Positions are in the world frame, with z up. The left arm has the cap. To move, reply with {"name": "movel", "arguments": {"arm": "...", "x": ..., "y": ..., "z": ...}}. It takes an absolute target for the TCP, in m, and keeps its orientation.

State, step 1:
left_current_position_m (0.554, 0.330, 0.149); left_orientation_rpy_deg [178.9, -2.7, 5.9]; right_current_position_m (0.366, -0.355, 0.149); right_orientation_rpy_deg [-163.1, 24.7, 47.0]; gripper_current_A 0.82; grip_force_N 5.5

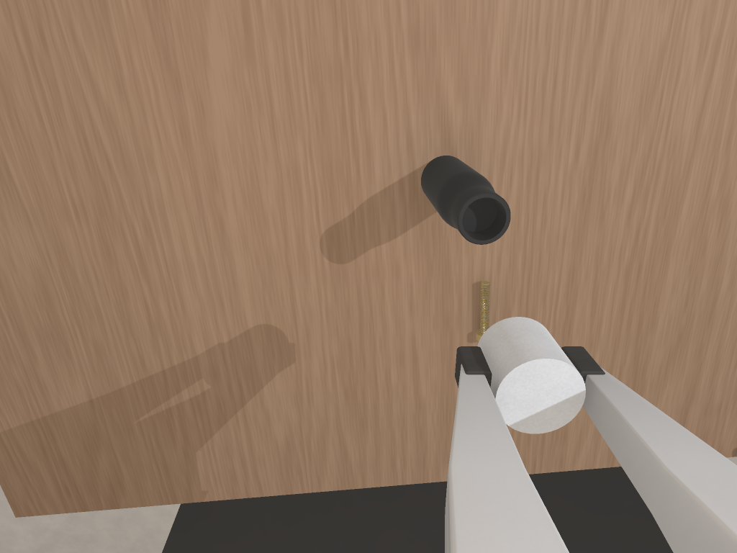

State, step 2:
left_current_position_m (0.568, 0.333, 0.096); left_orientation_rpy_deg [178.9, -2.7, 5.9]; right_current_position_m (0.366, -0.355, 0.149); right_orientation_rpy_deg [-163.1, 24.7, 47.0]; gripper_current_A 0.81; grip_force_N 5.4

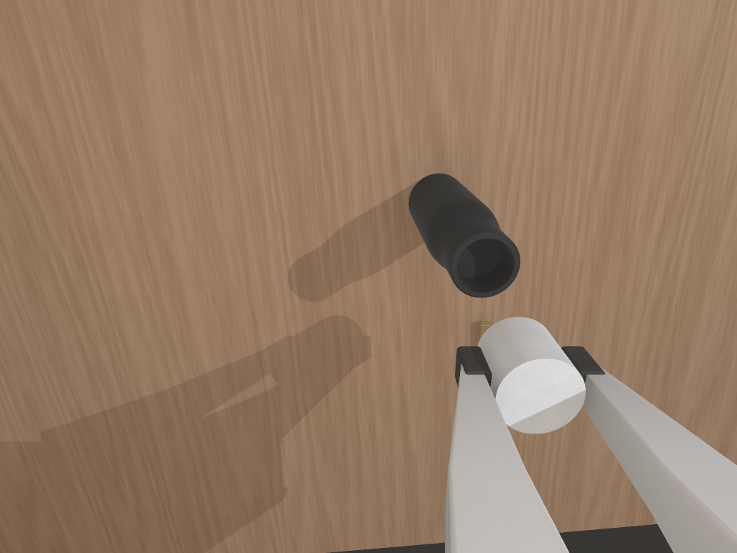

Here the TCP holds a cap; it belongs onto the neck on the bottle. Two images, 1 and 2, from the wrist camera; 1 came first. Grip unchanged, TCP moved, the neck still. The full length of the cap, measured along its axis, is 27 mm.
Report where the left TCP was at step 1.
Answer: (0.554, 0.330, 0.149)

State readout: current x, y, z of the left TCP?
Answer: (0.568, 0.333, 0.096)
